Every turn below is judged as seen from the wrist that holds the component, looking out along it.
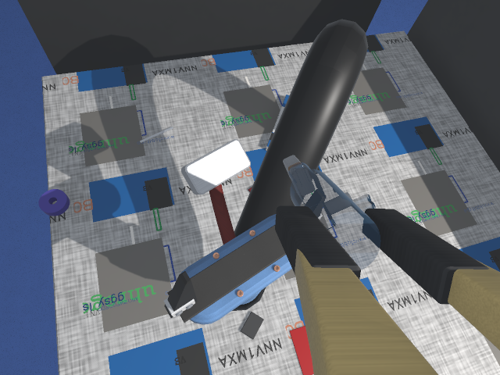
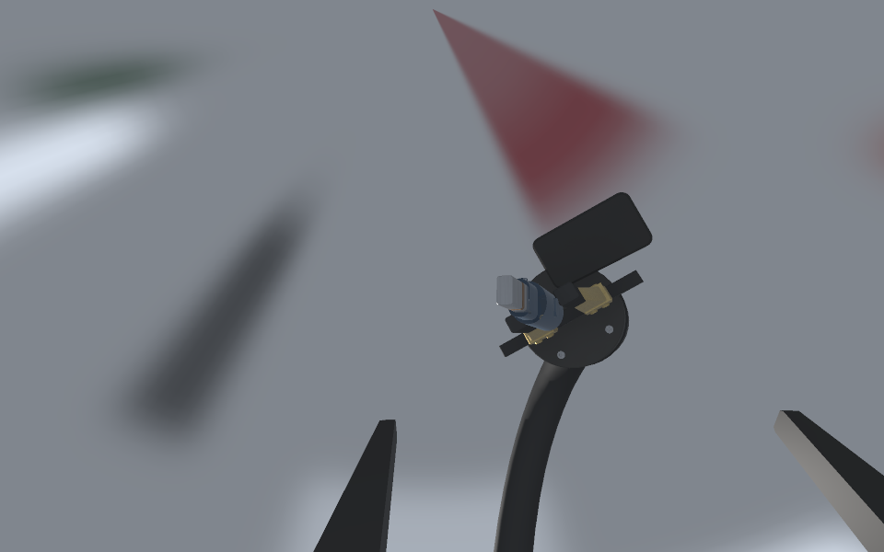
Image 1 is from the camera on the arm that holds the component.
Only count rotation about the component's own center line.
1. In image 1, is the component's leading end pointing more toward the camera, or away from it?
away
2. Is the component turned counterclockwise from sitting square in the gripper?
yes
